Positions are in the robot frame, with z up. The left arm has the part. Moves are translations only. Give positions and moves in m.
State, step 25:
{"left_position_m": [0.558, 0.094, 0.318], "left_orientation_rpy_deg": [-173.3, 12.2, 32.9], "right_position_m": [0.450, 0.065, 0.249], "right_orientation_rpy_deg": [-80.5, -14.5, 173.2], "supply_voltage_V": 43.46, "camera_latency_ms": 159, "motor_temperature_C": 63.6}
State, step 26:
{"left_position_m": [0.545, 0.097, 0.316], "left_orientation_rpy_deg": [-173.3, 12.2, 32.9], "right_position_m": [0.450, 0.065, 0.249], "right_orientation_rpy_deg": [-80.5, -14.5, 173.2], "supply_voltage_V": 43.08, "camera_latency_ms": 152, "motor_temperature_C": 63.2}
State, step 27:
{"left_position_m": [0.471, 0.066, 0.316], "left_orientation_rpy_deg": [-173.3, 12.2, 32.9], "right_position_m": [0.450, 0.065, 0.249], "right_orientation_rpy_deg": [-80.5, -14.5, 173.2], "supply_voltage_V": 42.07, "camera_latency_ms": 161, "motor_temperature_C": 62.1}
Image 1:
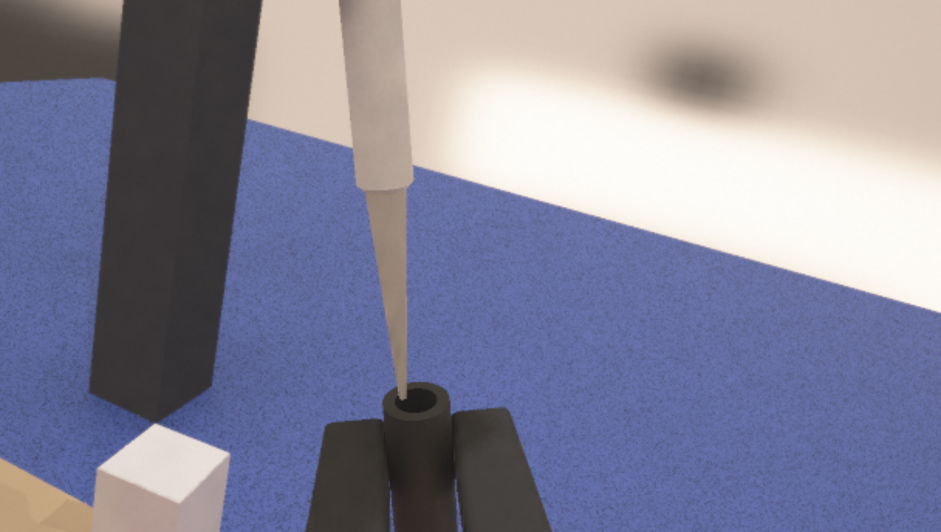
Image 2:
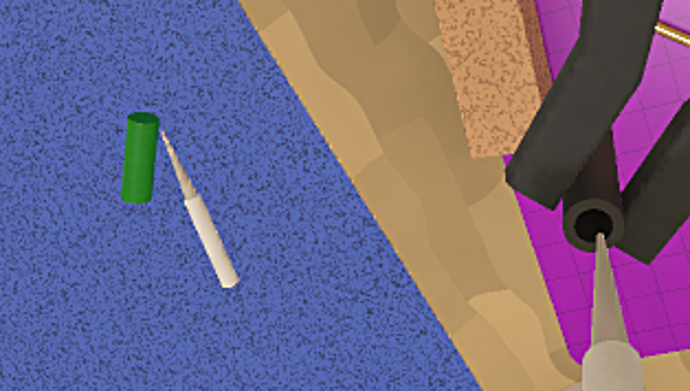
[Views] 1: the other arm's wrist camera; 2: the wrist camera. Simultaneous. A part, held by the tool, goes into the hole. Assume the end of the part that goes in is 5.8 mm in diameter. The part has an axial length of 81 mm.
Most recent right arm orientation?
[-80.5, -14.5, 173.2]
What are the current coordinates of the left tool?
[0.471, 0.066, 0.316]
